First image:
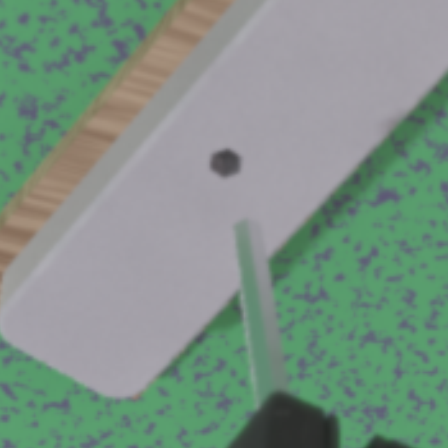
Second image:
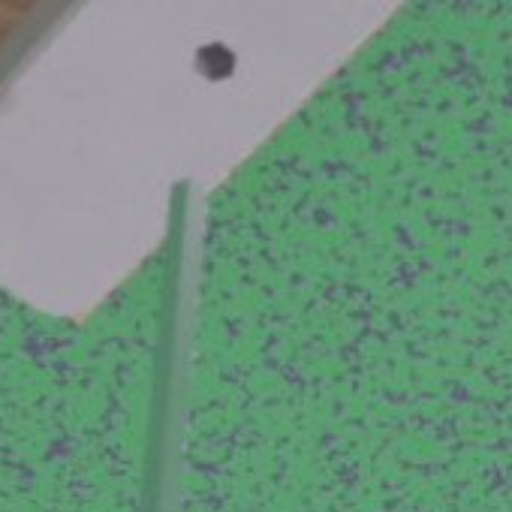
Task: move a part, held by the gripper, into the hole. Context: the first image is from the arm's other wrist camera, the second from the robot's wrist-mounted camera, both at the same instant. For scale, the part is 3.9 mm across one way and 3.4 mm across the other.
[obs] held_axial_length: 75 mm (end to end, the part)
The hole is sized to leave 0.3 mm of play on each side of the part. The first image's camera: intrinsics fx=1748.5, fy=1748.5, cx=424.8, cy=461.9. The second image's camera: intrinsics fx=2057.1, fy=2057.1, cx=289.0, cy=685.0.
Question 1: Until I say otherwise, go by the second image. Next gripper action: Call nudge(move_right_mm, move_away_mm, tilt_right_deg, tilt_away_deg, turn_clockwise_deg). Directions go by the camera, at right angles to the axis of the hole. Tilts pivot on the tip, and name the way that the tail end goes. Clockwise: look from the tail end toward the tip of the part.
nudge(2.2, -2.3, 2, -9, 8)
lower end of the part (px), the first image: (247,231)
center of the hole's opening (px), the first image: (226,163)
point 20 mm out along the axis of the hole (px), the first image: (229,254)
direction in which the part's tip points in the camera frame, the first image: [-0.15, -0.55, 0.82]
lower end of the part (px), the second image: (188,191)
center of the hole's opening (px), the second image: (214,62)
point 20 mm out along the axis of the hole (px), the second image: (212,180)
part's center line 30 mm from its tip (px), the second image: (166,441)
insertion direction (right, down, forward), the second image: [-0.02, -0.74, 0.67]
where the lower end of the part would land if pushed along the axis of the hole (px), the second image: (192,82)
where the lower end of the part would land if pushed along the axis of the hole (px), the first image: (242,147)
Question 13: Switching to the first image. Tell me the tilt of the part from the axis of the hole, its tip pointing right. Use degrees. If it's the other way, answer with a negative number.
-3
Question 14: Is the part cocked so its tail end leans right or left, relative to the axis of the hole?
right
